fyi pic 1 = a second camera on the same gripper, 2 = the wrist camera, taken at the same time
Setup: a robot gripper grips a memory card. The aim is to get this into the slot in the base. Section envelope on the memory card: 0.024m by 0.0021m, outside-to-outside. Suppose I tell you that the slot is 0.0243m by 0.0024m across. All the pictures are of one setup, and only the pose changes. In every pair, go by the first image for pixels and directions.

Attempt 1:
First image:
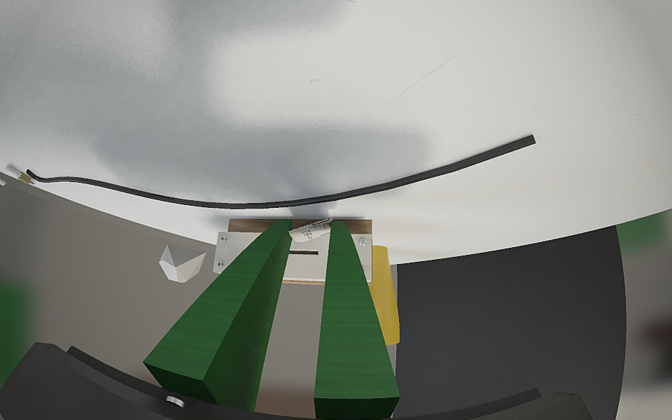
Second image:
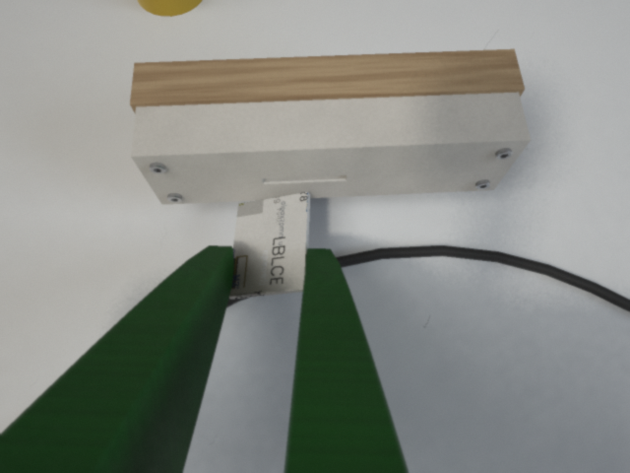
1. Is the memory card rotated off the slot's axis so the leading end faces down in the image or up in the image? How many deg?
up, 5°
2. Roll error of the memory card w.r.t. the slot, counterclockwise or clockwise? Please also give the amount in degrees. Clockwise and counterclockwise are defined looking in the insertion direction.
counterclockwise, 20°
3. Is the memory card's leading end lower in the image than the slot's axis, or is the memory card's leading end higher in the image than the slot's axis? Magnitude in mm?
higher, 10.1 mm
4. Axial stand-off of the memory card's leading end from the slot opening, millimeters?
0.8 mm

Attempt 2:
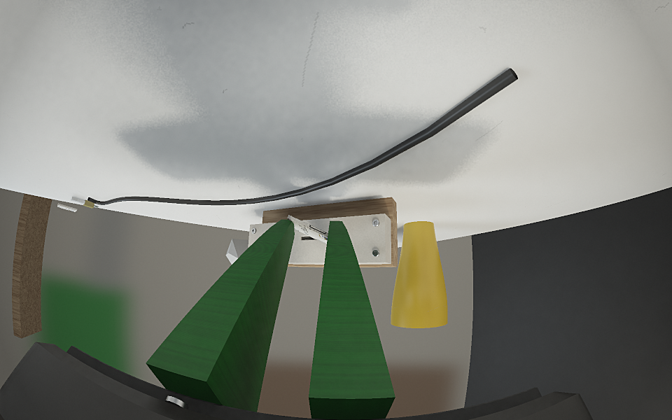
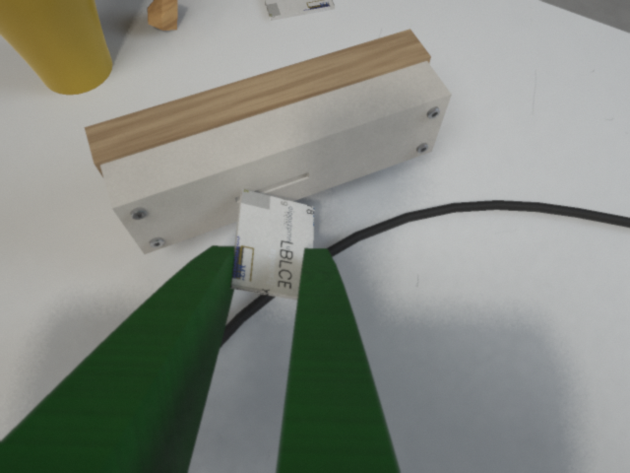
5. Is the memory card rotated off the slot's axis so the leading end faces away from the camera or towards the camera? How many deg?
away, 24°
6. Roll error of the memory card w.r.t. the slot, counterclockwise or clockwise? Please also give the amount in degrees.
clockwise, 24°
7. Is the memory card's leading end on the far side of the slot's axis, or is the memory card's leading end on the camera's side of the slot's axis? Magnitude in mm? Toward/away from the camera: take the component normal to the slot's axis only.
0.0 mm
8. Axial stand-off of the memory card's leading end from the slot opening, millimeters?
4.8 mm

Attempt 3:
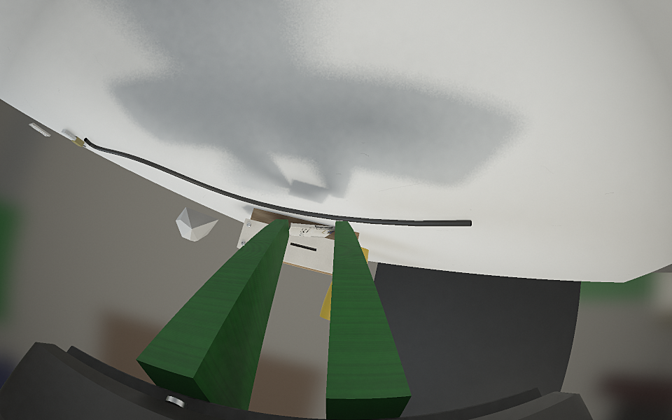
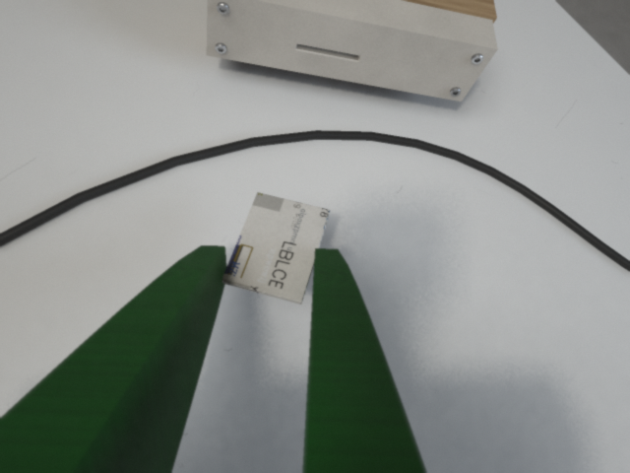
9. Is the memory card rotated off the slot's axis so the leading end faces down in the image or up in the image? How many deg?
up, 3°
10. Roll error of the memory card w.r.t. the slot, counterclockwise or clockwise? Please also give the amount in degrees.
counterclockwise, 12°
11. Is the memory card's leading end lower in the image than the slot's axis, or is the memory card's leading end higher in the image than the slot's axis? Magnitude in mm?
lower, 2.4 mm
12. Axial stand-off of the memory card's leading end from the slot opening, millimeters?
67.7 mm

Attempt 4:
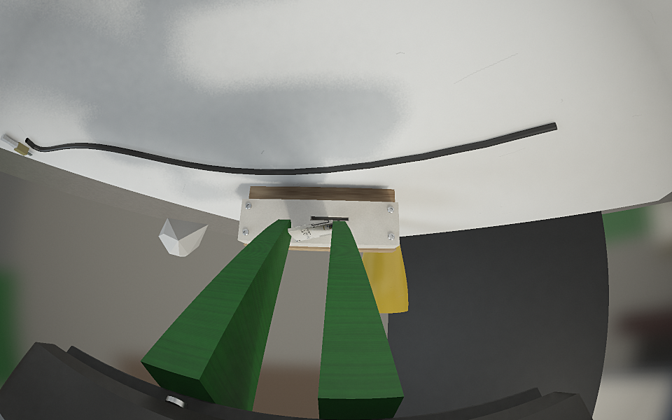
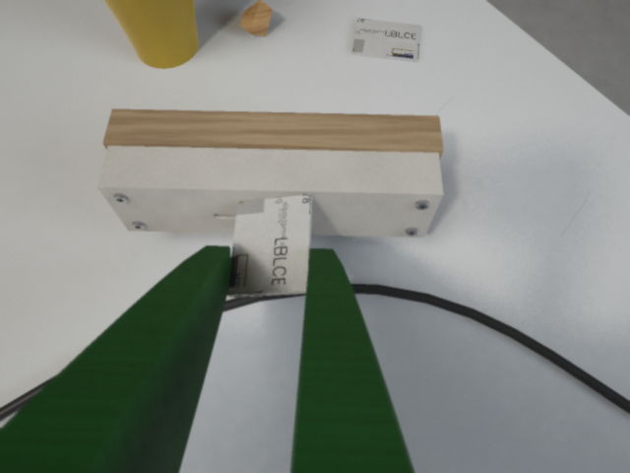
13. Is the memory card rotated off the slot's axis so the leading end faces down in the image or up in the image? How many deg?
0°
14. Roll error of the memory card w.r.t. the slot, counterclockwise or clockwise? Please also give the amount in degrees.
counterclockwise, 13°
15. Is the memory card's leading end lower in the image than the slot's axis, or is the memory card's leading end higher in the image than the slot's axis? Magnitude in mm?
lower, 11.8 mm
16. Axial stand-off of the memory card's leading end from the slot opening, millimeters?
0.2 mm
